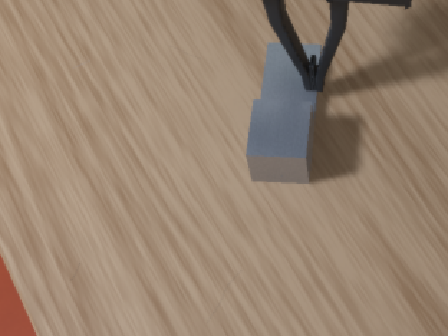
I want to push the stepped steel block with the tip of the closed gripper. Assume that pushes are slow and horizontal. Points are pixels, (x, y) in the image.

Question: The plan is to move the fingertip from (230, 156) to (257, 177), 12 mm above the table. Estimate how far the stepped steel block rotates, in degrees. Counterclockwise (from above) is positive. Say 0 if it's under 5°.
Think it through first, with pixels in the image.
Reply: In the image, it goes mostly right.
The center of mass is at (284, 124).
The push's line passes below the center of mass.
Pushing right, below the center of mass, turns it counterclockwise.
Answer: 16
